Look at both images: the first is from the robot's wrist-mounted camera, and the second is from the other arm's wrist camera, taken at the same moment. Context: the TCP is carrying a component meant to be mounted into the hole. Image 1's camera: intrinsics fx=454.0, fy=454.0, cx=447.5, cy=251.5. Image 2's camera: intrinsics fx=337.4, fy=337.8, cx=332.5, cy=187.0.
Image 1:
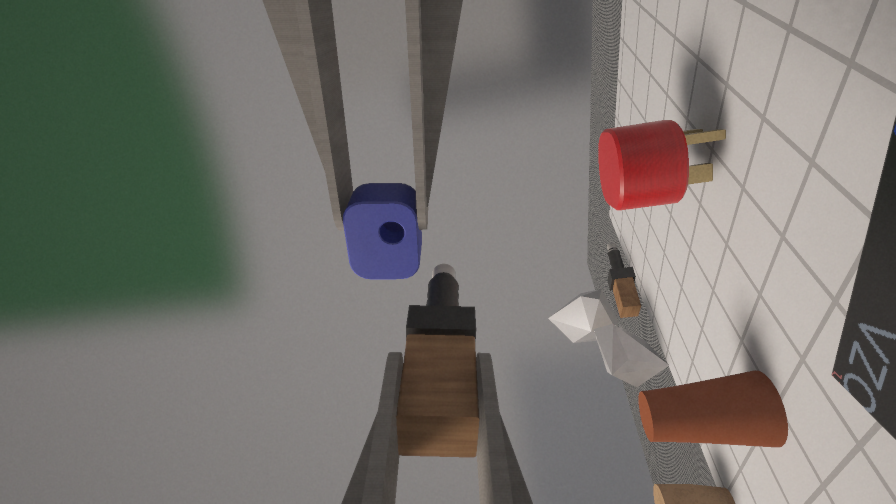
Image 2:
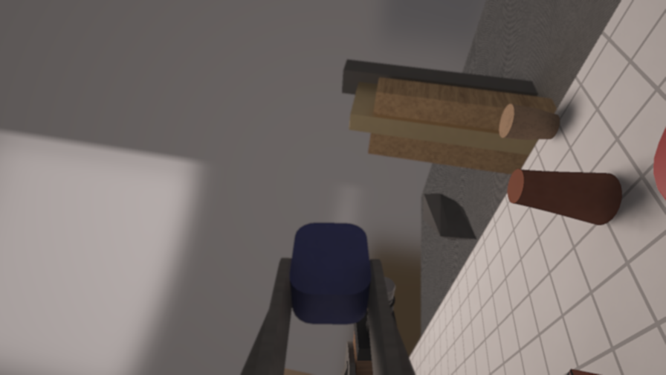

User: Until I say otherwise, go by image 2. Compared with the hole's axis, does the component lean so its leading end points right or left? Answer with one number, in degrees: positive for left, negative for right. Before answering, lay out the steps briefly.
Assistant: Leading end at (385, 284)
50 mm back along its center line: (372, 353)
If it were straight, that would be at (374, 352)
The difference has a component of 1.2 px left
At about 2.12 px/mm, that's 1.2 / 2.12 = 0.6 mm
Its tail end leans asin(0.6 / 50) = 1° that way, so its leading end points right
So: -1

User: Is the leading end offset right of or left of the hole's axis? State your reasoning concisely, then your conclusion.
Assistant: Leading end at (385, 284), hole at (340, 295)
Gap along the axis ≈ 8.2 mm
Pushed straight in, it lands at (387, 270)
Its miss has a component of 43.9 px right
Scale that way ≈ 2.77 px/mm
Offset = 43.9 / 2.77 = 15.8 mm
So: Right

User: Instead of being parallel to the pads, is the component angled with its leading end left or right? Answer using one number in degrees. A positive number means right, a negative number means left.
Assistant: +1

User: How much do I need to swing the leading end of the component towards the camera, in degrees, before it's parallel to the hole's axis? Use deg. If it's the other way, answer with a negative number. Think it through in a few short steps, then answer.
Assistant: Leading end at (385, 284)
50 mm back along its center line: (372, 353)
If it were straight, that would be at (374, 352)
The difference has a component of 1.4 px closer to the camera
At about 2.03 px/mm, that's 1.4 / 2.03 = 0.7 mm
Its tail end leans asin(0.7 / 50) = 1° that way, so its leading end points farther from the camera
So: +1

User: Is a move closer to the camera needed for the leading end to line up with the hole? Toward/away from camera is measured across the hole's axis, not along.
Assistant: Yes
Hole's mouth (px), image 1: (391, 233)
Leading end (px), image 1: (444, 272)
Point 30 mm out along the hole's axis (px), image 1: (380, 284)
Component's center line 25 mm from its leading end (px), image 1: (442, 320)
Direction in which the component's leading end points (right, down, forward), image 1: [0.02, -0.52, 0.86]
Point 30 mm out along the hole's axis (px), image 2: (338, 341)
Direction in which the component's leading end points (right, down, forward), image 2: [0.03, -0.82, -0.57]
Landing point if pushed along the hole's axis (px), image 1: (444, 259)

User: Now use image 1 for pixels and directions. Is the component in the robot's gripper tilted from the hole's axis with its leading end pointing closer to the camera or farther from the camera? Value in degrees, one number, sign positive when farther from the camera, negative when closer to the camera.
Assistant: +1
